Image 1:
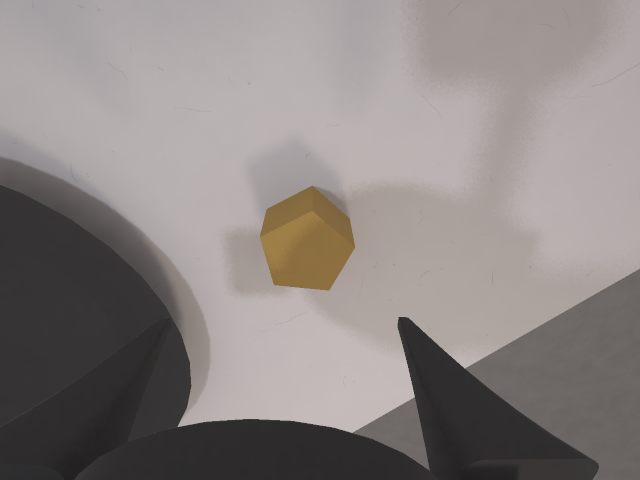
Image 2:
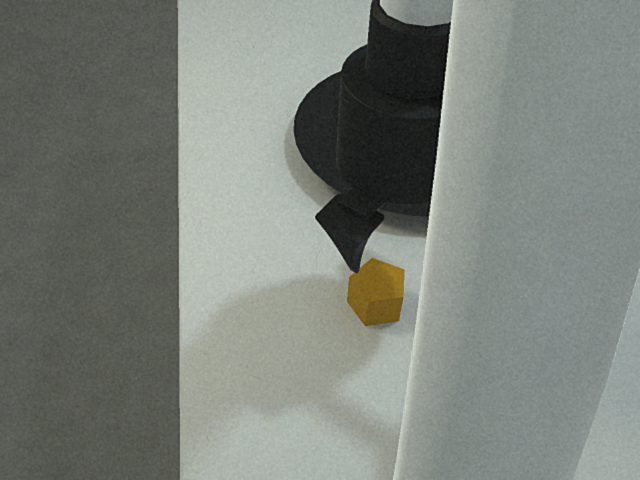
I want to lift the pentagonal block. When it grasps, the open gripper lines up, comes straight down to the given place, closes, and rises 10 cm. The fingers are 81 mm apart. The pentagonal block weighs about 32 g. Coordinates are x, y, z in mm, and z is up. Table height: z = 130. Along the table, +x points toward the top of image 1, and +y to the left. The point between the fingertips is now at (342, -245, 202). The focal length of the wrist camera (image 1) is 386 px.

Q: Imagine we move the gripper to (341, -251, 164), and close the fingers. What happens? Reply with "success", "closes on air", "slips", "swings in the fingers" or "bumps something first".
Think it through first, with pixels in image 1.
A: Open fingertips: (212, 266) and (395, 266)
Their height above the table: 34 mm
Way in: clear.
Between the pads: nothing. They close 5 mm short of it.
Answer: closes on air
